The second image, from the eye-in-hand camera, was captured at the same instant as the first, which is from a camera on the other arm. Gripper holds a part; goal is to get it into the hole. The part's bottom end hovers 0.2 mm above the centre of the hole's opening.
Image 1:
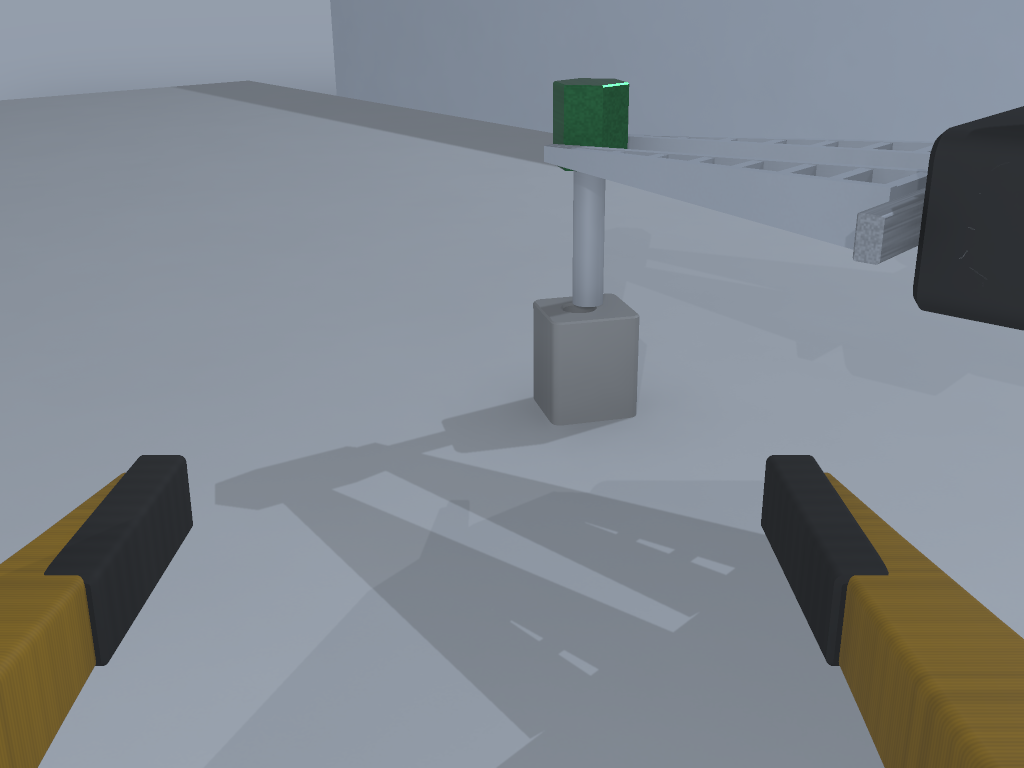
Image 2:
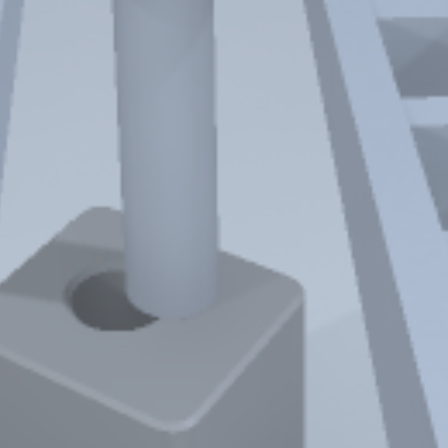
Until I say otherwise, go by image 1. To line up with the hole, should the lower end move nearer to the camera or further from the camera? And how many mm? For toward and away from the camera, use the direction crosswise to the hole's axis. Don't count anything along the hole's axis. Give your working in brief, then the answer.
Image 1: lower end at x=587, y=302, hole at x=578, y=307
Image 2: lower end at x=172, y=287, hole at x=118, y=295
Let g be the gap along the axis, d the offset away from image 1's camera, and s the offset to the right in image 1
s ≈ 2.9 mm
In image 1 it looks 1.7 mm out along the axis: 0.95 g + 0.3 d = 1.7
In image 2 it looks 5.8 mm across the axis (right is positive): 0.81 d + 0.59 s = 5.8
Solving: g = 0.2 mm, d = 5.0 mm
Final answer: 5.0 mm nearer

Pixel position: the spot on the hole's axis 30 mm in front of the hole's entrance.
x=579, y=214

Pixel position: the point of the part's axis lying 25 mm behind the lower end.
x=588, y=226

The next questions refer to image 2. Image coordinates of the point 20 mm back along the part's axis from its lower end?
x=167, y=126

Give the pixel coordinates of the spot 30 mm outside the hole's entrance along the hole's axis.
x=105, y=47

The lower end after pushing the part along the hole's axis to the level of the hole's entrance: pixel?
x=172, y=288

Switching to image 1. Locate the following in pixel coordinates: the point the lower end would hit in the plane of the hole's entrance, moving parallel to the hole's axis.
x=587, y=303

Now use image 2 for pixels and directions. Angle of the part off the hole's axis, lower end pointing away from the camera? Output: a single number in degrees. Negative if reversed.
0
